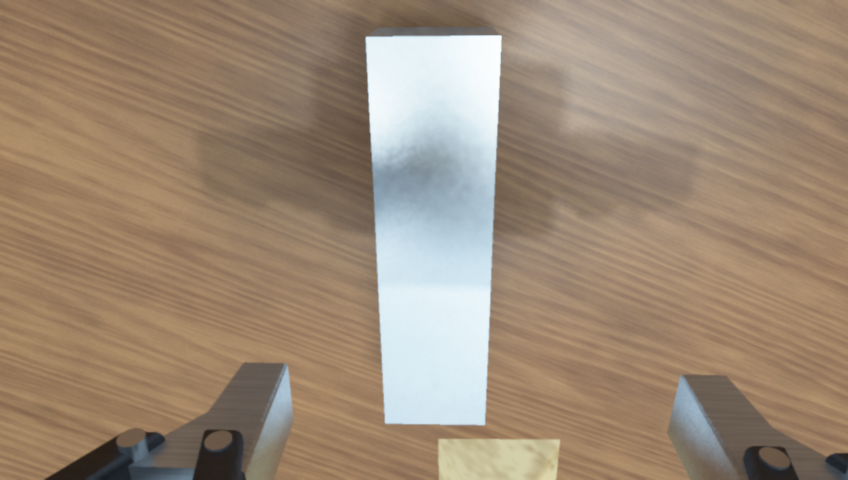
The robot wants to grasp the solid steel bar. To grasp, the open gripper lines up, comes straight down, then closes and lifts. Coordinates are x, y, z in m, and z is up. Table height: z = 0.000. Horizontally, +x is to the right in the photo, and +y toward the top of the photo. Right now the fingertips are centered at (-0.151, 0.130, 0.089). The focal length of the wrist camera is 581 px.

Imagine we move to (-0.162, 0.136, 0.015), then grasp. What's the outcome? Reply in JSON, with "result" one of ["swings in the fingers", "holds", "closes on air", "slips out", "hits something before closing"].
{"result": "holds"}

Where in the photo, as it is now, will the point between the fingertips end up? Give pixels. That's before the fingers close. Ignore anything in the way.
(435, 234)

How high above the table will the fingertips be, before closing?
0.015 m
